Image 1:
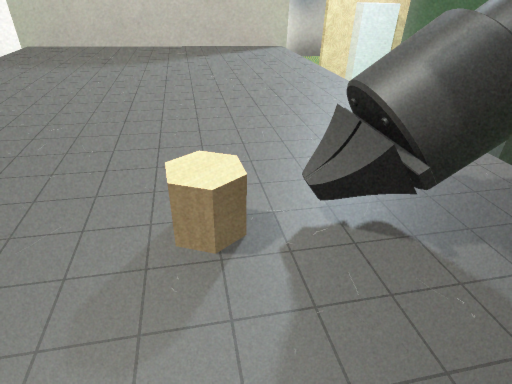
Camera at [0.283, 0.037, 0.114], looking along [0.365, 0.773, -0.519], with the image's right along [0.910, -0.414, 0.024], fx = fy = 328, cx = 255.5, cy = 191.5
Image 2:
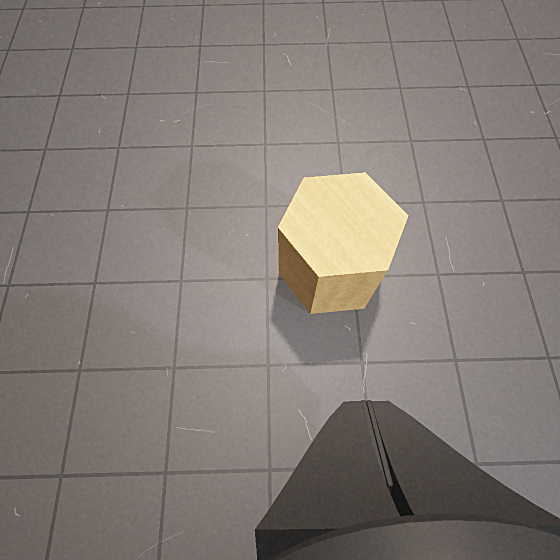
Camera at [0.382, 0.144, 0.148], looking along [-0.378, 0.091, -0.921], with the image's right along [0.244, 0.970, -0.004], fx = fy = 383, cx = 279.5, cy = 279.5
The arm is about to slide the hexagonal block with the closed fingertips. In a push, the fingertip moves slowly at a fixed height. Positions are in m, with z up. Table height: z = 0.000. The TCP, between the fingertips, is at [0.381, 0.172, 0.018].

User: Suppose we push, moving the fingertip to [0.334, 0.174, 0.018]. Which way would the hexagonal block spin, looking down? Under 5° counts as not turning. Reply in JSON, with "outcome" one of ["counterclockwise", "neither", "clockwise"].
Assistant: {"outcome": "clockwise"}
